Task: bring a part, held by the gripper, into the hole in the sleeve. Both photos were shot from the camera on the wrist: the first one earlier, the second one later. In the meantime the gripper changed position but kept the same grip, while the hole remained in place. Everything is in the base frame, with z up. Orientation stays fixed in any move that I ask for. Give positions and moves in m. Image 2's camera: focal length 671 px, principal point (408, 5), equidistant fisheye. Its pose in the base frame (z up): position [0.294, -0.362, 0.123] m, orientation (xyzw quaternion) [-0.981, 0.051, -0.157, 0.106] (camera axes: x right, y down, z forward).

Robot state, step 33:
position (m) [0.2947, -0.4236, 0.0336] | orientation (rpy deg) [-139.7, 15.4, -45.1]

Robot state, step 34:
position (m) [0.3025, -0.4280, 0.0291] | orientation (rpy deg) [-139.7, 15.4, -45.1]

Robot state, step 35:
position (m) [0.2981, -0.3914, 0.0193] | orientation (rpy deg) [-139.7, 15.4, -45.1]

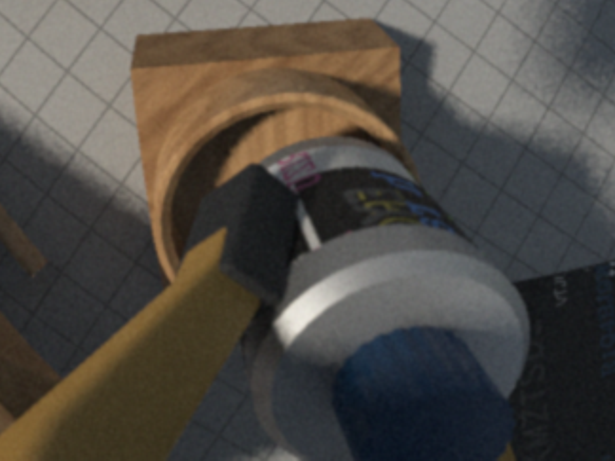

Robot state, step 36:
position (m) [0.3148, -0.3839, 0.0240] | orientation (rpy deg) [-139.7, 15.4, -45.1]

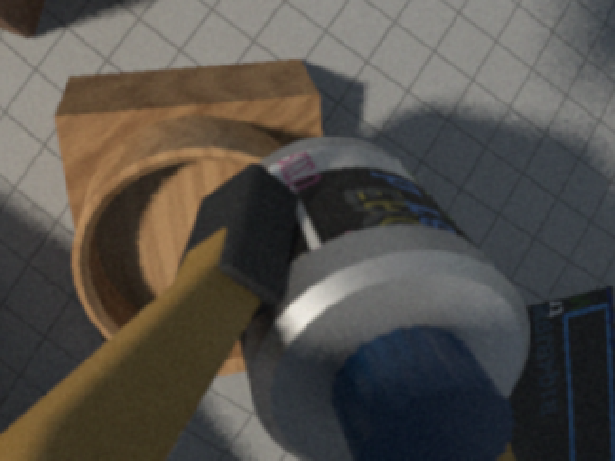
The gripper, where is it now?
[0.3148, -0.3839, 0.0240]

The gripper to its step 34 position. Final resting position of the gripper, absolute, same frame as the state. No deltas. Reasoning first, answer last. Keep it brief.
Now at [0.3148, -0.3839, 0.0240]
Move by [-0.0123, -0.0441, 0.0051]
x: 0.3148 - 0.0123 = 0.3025
y: -0.3839 - 0.0441 = -0.4280
z: 0.0240 + 0.0051 = 0.0291
Answer: [0.3025, -0.4280, 0.0291]
